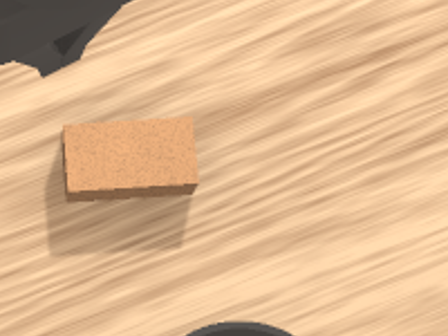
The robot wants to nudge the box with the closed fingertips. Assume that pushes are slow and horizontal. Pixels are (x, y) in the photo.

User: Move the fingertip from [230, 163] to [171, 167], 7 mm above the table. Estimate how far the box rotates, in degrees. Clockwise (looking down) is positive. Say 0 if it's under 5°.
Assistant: 0
